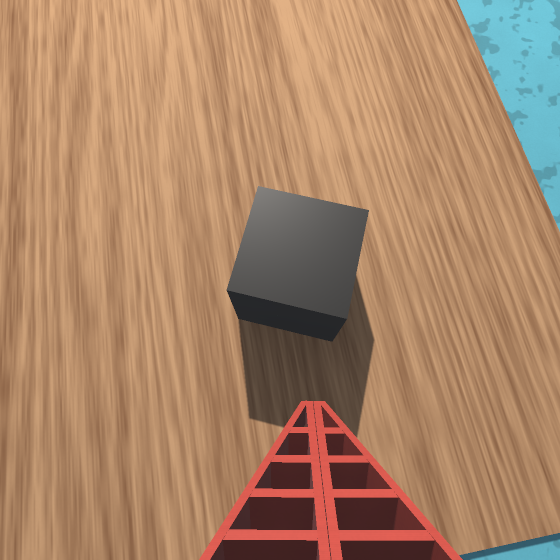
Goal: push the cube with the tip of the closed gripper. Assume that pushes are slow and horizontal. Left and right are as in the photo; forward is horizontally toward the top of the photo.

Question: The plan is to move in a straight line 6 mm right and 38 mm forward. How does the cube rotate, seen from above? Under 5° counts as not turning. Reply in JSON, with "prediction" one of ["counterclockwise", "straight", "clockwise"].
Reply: {"prediction": "counterclockwise"}

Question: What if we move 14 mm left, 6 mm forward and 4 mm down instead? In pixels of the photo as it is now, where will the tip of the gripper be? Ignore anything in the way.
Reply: (272, 393)

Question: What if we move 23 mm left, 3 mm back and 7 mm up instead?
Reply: (240, 421)

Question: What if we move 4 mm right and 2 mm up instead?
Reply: (323, 410)
